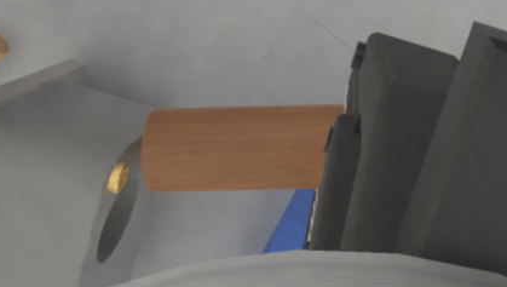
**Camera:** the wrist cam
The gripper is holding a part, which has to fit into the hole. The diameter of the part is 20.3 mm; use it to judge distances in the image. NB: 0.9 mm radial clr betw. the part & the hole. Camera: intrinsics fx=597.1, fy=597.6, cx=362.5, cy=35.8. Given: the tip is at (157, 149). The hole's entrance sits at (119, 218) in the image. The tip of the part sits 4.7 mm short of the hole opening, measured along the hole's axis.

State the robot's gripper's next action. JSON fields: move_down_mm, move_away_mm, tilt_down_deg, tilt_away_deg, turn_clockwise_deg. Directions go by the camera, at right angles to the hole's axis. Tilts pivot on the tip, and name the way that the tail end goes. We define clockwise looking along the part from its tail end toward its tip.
{"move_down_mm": 17.9, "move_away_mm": 9.2, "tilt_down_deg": 17, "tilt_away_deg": 9, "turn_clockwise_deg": 0}
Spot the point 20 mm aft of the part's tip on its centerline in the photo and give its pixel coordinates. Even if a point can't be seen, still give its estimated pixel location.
(237, 148)
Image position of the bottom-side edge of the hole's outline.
(101, 263)
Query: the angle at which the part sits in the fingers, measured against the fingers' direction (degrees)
89
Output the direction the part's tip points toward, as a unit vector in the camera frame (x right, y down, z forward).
[-1.00, 0.03, 0.02]
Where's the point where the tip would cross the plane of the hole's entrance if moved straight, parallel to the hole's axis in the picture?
(138, 144)
